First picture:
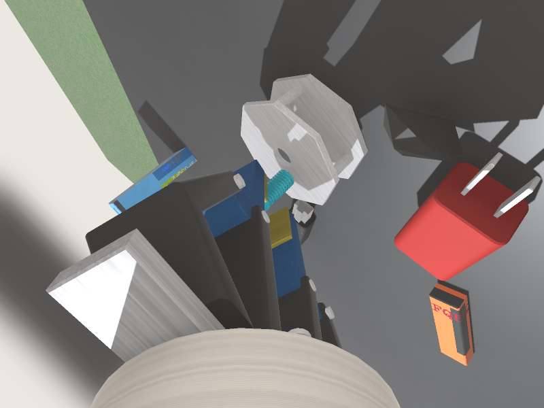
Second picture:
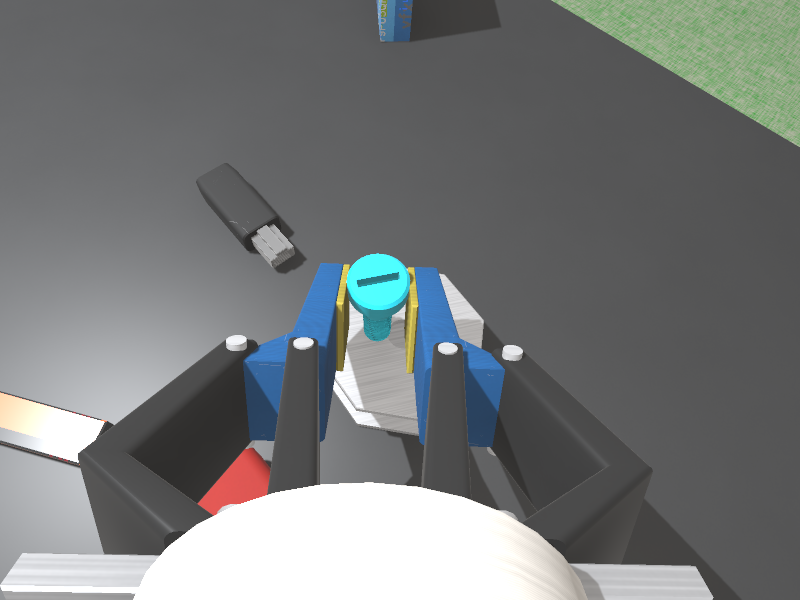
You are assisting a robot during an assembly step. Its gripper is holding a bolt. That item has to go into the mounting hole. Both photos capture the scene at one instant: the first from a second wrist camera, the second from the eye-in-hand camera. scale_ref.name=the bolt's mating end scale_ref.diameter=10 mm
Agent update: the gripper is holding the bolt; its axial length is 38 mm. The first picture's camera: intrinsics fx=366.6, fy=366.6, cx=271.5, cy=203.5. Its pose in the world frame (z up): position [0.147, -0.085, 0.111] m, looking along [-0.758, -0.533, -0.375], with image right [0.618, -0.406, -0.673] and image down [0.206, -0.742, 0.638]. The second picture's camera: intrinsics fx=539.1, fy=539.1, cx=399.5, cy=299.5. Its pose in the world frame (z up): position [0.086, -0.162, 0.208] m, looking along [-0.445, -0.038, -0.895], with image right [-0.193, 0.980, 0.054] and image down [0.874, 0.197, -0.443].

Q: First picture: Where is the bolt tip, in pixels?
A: (287, 176)
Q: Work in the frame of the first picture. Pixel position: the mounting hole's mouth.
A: (282, 157)
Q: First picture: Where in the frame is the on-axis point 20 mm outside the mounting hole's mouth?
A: (253, 182)
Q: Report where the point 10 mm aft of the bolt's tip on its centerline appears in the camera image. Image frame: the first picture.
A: (273, 189)
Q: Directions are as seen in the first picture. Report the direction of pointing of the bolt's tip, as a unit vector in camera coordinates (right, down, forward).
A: [0.66, -0.64, 0.38]
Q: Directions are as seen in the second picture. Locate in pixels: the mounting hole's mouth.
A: (403, 333)
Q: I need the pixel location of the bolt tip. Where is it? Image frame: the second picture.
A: (377, 329)
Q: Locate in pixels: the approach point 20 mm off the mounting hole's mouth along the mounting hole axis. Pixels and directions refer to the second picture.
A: (406, 310)
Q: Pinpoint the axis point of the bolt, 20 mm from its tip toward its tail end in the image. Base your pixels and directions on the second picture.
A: (377, 305)
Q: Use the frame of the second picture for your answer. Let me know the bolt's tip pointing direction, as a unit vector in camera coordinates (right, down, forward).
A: [-0.05, 0.43, 0.90]
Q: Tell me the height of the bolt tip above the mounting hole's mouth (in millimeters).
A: 3.2 mm
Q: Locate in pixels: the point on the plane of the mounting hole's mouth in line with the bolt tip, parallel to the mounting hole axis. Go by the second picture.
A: (377, 332)
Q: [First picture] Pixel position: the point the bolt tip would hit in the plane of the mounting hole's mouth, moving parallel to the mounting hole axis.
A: (291, 173)
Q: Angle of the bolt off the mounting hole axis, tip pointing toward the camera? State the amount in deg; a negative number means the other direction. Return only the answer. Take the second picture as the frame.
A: -1
